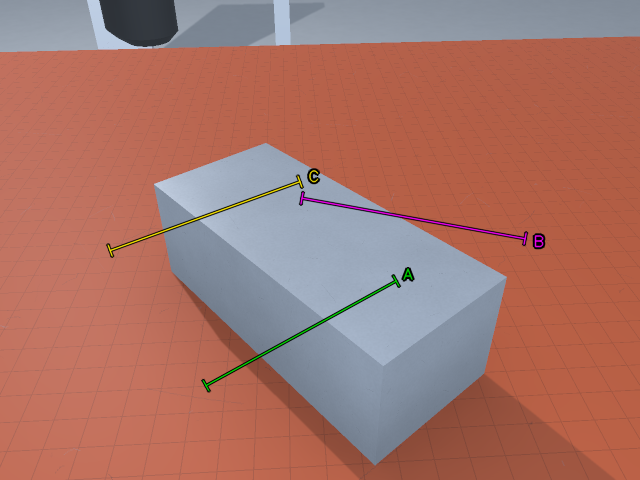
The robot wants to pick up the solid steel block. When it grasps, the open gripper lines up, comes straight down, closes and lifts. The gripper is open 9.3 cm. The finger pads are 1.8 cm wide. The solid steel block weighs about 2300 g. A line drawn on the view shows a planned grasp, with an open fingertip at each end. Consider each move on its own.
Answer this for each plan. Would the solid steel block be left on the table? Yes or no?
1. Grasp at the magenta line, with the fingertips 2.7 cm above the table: Yes
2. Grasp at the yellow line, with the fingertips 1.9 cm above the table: Yes
